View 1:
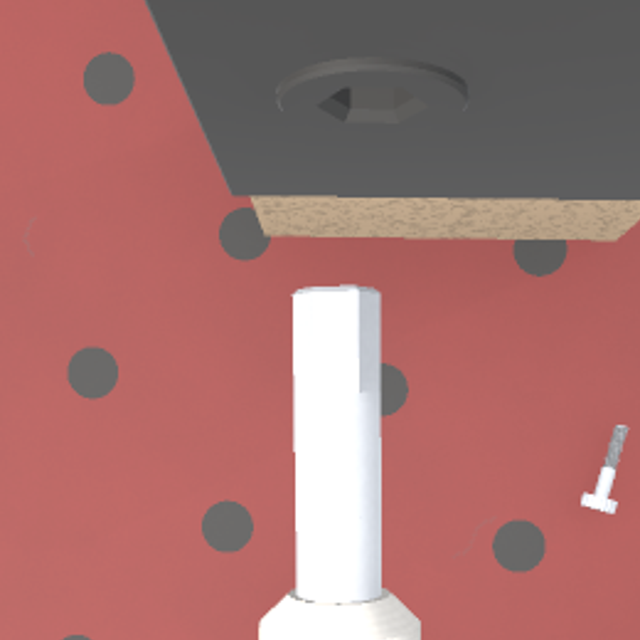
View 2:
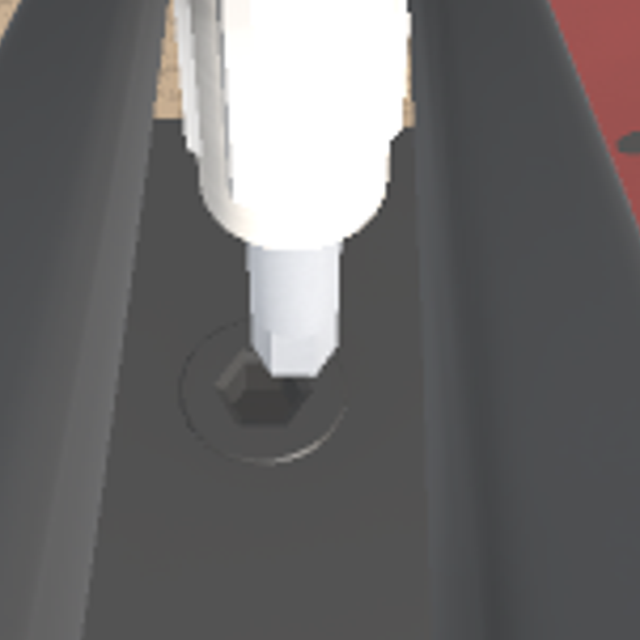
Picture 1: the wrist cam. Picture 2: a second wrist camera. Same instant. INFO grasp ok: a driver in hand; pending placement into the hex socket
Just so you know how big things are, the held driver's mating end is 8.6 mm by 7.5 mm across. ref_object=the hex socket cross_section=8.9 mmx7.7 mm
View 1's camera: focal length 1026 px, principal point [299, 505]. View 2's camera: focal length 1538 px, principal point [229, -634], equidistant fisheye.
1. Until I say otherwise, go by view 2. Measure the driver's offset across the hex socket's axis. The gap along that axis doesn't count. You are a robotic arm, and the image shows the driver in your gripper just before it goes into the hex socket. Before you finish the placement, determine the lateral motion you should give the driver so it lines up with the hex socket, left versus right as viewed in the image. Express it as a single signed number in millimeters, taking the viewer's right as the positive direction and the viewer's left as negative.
-3 mm
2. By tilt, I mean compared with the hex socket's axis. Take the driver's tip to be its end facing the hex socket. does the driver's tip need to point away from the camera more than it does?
yes
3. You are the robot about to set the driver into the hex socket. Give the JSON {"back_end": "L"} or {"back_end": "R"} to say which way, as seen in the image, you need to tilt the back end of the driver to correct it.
{"back_end": "R"}
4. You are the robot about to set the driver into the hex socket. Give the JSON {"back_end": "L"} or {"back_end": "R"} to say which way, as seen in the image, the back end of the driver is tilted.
{"back_end": "L"}
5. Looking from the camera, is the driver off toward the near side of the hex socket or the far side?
Near side
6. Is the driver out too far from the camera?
No
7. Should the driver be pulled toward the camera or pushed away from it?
pushed
